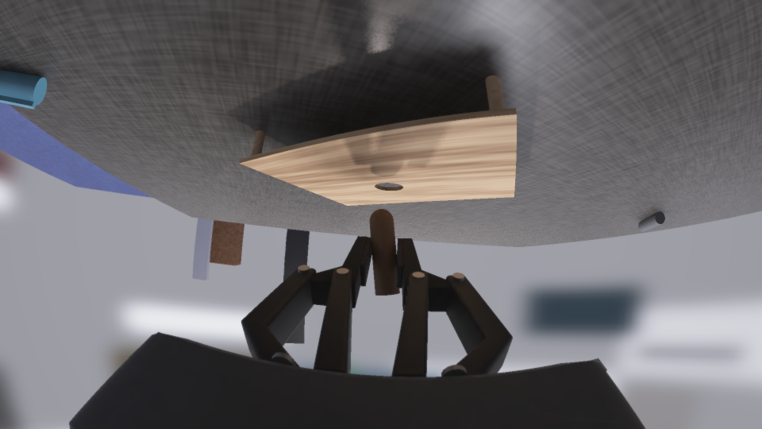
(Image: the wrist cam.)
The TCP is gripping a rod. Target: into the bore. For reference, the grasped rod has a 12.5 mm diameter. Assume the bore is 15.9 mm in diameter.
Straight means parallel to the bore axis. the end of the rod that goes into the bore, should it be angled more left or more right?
right
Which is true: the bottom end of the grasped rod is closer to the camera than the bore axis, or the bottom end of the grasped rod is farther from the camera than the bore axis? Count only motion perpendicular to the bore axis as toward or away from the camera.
Closer
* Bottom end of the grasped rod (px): [380, 209]
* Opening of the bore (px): [389, 187]
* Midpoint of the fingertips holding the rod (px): [384, 247]
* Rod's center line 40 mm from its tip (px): [387, 287]
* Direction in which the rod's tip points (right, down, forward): [-0.08, -0.98, 0.19]
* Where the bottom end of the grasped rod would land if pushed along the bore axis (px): [381, 183]
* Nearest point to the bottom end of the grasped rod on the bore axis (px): [387, 211]
